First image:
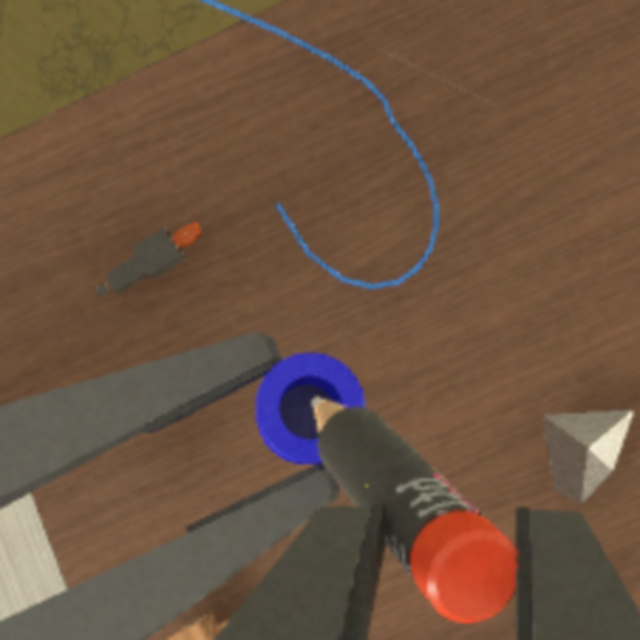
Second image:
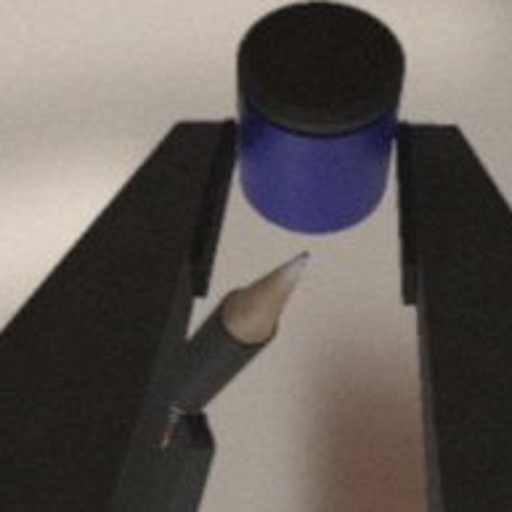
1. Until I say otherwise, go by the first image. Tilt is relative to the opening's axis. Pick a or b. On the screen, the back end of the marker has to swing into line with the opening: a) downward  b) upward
b
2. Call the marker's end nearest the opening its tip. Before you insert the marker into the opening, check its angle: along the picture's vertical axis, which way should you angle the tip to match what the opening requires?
Down
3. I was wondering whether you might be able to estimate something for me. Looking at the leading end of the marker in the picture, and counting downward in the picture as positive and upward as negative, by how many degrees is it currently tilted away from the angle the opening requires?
-18°
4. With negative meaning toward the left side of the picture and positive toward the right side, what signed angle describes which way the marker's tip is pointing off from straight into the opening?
-11°
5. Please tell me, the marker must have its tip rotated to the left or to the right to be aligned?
To the right.
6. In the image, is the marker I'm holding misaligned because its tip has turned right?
No
